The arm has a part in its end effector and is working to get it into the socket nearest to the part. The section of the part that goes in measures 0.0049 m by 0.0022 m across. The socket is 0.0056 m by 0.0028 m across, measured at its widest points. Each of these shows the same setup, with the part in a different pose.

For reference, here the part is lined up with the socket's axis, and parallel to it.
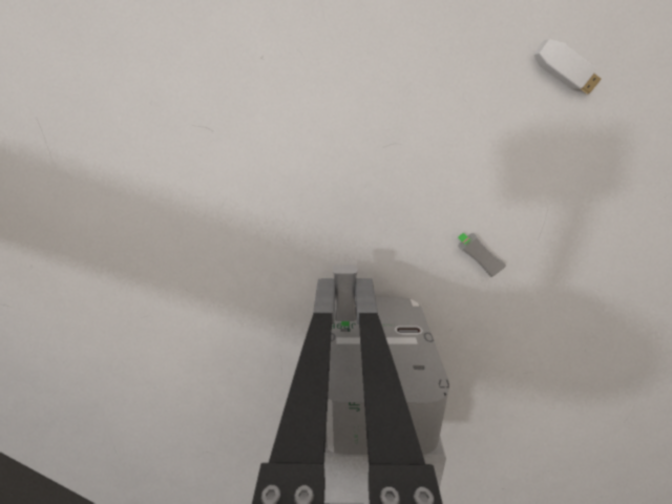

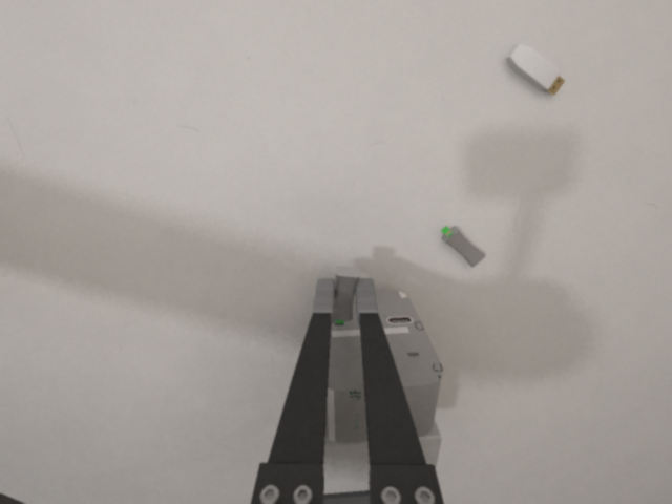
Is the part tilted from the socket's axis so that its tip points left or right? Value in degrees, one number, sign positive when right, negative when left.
-7
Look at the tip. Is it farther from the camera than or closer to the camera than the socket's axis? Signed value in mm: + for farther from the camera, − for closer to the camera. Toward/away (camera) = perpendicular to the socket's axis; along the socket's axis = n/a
-2.9
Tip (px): (340, 322)
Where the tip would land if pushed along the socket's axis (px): (340, 327)

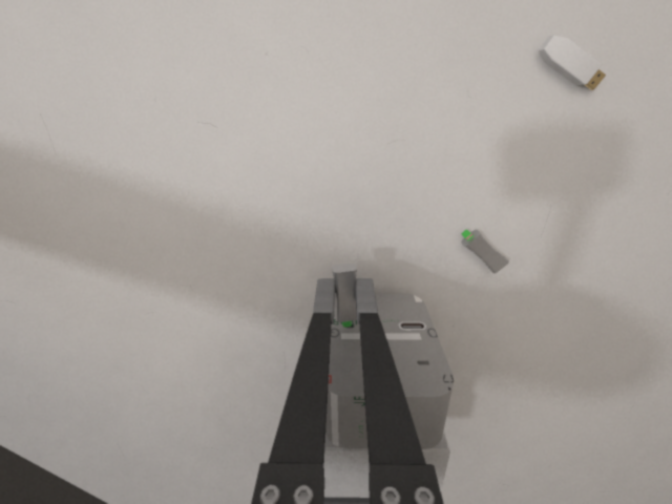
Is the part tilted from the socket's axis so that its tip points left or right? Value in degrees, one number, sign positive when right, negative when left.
2
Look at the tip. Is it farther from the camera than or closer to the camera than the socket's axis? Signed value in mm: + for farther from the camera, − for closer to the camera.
-3.1
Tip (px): (346, 325)
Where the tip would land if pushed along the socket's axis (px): (346, 329)

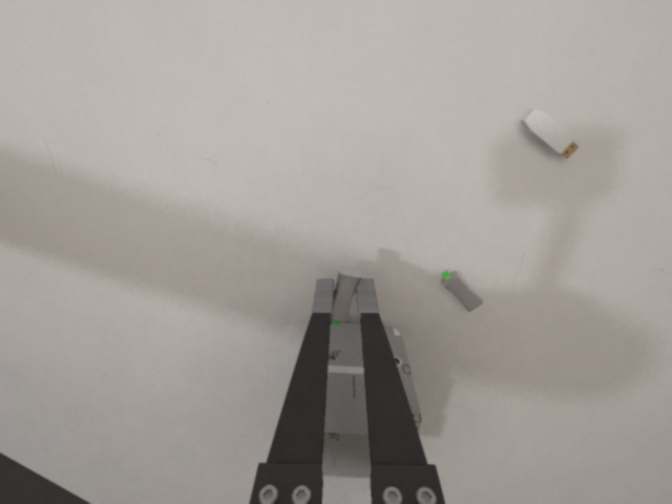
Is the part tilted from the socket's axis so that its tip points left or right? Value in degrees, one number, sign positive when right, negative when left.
-9
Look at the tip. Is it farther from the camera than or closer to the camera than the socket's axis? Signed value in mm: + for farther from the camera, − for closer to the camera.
-0.8
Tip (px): (335, 322)
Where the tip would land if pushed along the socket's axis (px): (333, 358)

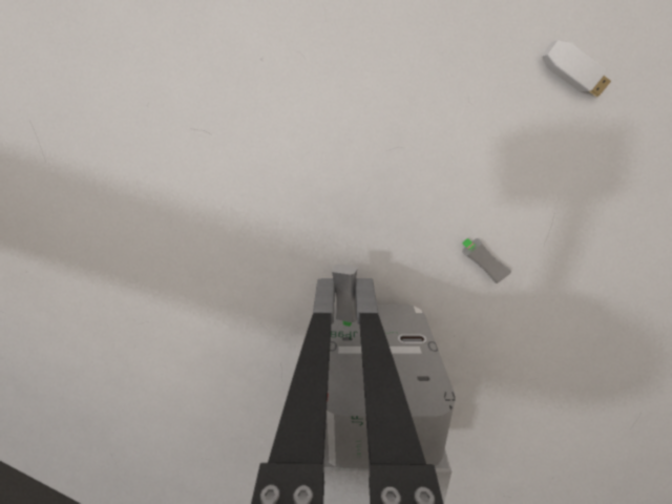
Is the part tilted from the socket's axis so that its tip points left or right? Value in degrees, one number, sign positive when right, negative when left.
2
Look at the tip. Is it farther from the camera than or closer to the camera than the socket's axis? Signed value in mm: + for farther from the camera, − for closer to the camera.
5.7
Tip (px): (347, 324)
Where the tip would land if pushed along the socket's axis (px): (347, 331)

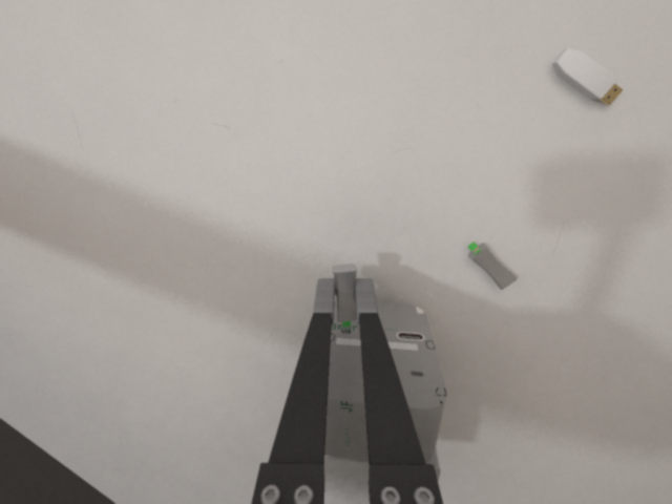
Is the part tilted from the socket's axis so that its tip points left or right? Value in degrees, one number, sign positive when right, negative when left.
4
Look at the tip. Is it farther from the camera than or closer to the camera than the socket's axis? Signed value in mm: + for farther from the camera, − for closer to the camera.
0.0
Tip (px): (346, 325)
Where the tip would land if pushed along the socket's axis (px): (346, 331)

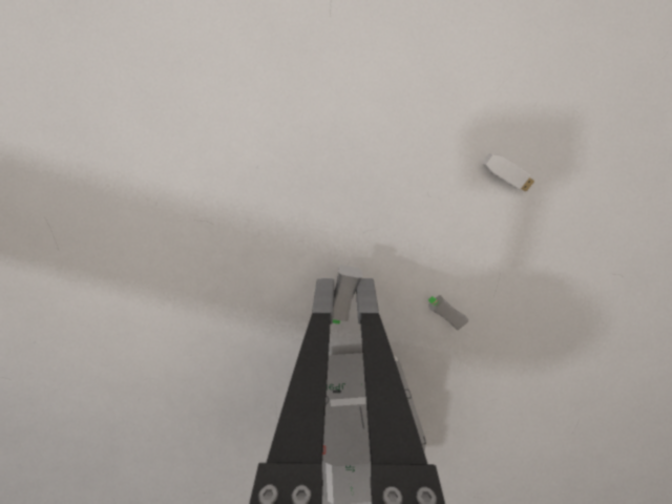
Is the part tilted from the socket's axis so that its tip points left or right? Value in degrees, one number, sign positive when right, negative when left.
-13
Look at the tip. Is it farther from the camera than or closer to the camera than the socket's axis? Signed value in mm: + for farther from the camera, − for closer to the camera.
-2.9
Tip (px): (335, 322)
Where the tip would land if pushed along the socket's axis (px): (337, 394)
